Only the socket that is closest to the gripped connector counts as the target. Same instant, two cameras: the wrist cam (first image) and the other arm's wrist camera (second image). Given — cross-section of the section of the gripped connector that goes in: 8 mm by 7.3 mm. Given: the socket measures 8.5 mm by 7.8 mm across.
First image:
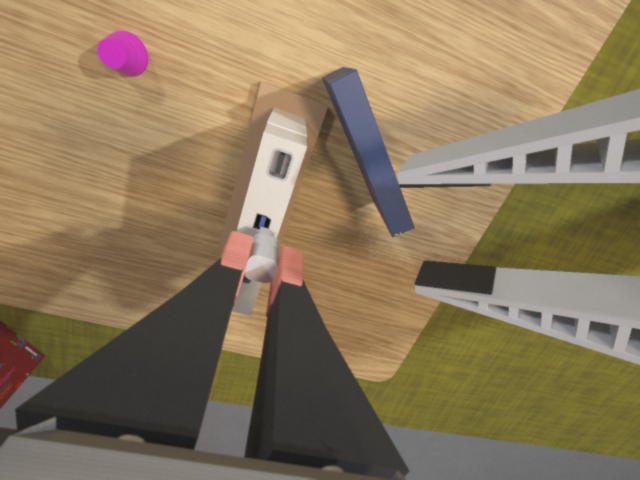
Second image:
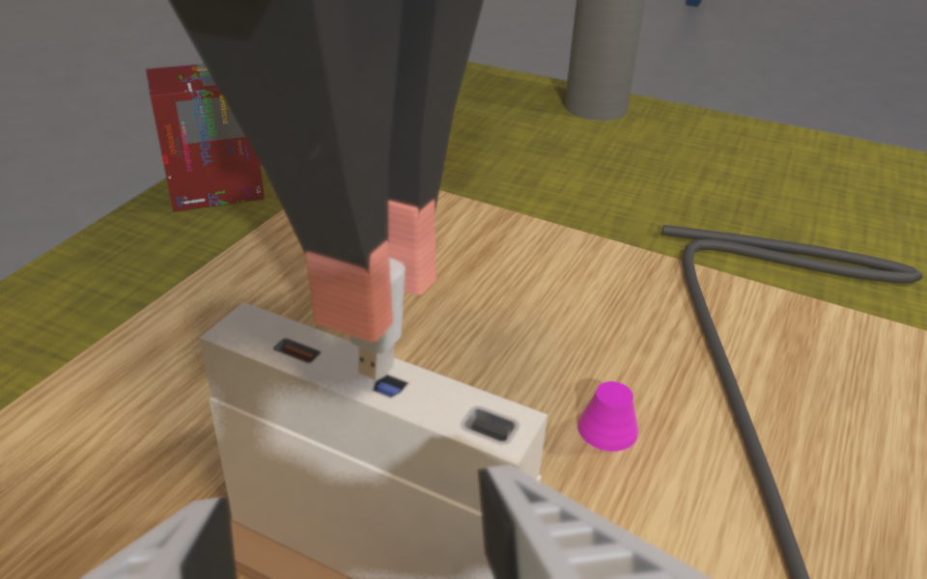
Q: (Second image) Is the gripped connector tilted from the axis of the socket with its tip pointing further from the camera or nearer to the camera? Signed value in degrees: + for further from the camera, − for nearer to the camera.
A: 3
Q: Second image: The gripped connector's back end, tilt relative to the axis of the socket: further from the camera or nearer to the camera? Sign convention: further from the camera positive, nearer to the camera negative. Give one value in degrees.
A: -3
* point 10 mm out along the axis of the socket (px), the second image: (388, 359)
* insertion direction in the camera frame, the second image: [-0.04, 0.81, 0.59]
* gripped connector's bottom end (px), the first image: (265, 235)
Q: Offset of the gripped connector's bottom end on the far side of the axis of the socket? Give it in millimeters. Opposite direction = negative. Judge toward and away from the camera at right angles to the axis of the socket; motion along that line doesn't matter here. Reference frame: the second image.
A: -1
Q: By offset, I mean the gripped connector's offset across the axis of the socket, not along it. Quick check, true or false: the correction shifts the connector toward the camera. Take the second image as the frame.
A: False
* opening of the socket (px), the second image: (388, 386)
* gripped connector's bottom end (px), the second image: (374, 369)
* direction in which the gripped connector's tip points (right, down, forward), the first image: [-0.10, -0.40, 0.91]
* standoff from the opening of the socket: 7 mm
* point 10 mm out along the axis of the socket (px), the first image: (260, 231)
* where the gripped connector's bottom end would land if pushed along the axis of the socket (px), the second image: (374, 389)
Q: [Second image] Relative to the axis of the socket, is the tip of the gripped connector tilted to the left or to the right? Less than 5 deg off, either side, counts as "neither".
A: neither
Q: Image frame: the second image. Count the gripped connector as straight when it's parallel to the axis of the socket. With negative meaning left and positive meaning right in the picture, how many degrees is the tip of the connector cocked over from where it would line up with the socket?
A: -3°
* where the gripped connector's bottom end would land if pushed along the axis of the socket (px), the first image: (266, 229)
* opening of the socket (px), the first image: (262, 222)
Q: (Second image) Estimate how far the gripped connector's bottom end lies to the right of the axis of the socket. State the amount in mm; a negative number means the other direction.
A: -4
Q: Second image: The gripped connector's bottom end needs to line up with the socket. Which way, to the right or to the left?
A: right
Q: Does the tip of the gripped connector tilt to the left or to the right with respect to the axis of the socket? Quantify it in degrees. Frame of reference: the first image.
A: 1 deg left
